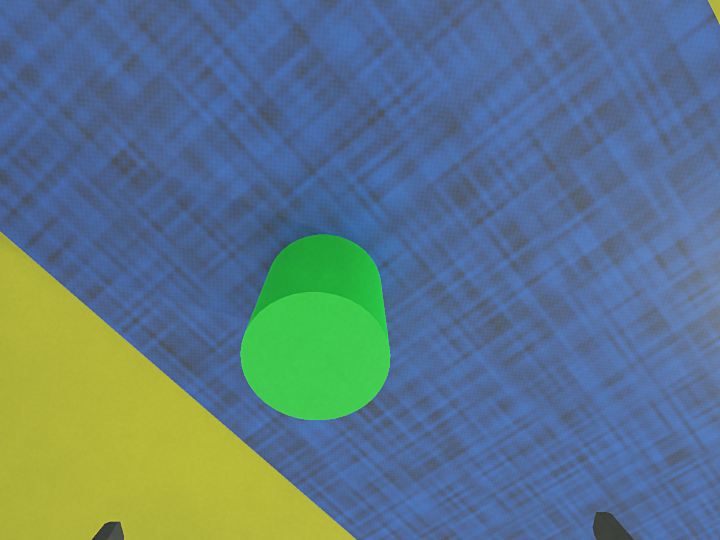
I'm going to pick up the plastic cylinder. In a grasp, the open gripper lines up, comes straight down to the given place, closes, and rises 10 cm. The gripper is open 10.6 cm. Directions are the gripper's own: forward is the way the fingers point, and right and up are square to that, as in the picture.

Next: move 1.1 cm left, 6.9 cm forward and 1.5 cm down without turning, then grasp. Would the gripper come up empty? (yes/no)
yes

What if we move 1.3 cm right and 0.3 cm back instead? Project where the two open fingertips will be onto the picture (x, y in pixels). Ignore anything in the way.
(177, 537) and (659, 527)

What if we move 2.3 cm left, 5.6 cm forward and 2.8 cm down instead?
(138, 453) and (444, 447)

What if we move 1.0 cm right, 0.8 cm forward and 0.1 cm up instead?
(177, 498) and (622, 489)
